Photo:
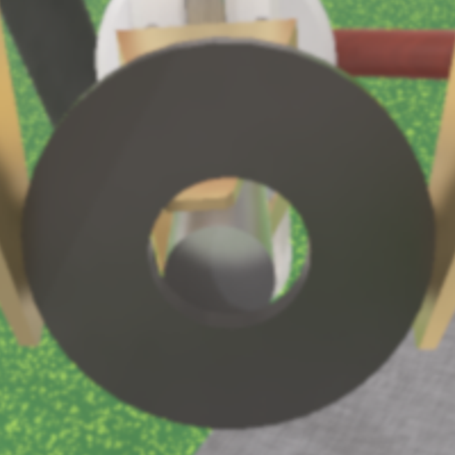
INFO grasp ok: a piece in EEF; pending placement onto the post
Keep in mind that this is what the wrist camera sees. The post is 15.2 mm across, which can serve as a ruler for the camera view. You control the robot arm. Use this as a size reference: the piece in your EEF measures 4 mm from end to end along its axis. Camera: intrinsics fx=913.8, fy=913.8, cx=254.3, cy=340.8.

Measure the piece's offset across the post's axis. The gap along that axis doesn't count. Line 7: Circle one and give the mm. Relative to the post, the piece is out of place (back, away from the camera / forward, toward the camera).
Forward, toward the camera, 8 mm

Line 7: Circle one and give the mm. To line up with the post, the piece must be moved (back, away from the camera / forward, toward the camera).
Back, away from the camera, 8 mm

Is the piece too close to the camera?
Yes.

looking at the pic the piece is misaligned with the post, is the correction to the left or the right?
to the left
